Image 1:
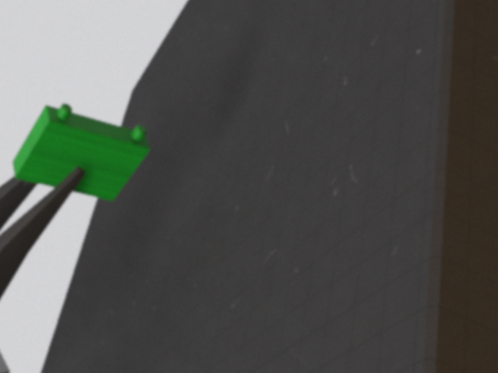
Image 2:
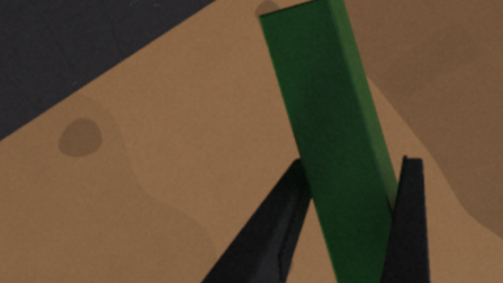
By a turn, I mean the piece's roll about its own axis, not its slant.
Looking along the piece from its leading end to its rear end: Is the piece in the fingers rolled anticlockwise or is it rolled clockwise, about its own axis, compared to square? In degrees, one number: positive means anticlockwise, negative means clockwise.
-17

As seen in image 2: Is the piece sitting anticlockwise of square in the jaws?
yes

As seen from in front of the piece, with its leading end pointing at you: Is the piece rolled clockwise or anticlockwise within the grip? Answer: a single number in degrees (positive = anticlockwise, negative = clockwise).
-17

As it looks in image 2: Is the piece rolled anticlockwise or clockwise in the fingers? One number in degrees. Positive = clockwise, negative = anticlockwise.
-17

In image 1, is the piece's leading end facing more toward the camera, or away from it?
toward
